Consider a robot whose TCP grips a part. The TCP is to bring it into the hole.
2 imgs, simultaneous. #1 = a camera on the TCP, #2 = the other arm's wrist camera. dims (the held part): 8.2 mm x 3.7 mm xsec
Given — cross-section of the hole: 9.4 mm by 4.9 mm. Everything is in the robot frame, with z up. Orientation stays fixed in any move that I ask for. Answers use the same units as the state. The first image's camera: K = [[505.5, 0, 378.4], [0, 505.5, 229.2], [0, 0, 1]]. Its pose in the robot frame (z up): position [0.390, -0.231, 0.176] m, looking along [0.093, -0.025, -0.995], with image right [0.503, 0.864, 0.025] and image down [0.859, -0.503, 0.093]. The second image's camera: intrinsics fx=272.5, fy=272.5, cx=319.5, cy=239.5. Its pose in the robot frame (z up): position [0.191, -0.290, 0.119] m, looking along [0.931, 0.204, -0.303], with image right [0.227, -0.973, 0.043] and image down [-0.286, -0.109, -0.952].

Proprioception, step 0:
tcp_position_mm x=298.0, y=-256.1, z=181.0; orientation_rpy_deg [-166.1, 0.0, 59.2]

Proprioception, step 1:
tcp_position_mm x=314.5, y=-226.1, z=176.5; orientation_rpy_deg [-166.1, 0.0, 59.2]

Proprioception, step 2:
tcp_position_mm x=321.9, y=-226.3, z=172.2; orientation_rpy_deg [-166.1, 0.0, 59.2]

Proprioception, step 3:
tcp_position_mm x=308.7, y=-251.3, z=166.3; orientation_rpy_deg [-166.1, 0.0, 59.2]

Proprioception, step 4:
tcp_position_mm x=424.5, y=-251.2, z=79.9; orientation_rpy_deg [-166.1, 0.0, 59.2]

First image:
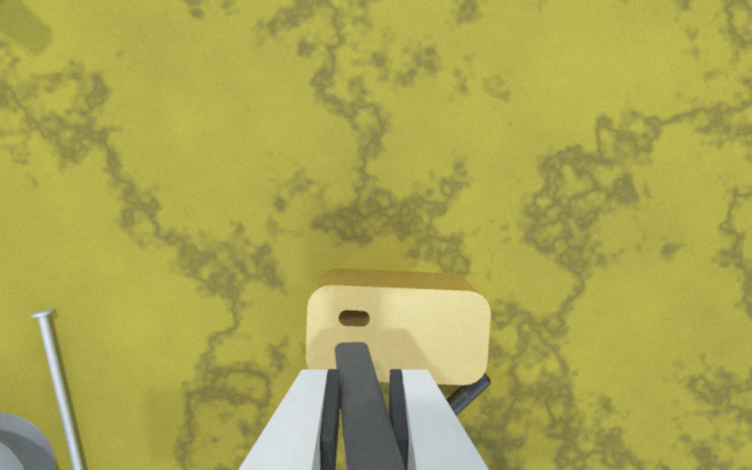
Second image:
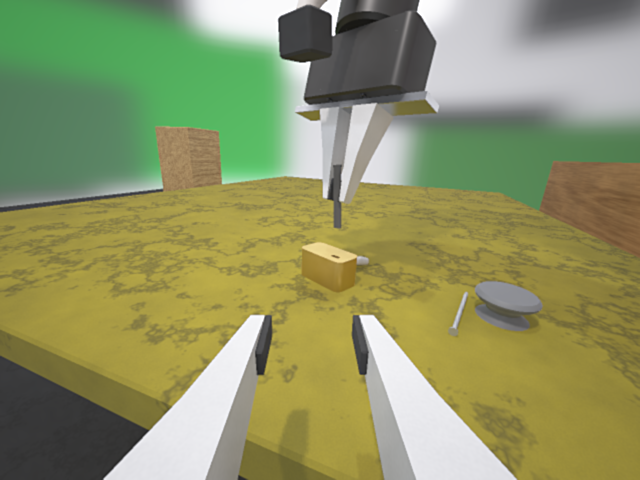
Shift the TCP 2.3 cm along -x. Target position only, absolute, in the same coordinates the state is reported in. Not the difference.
x=401.5, y=-251.2, z=79.9
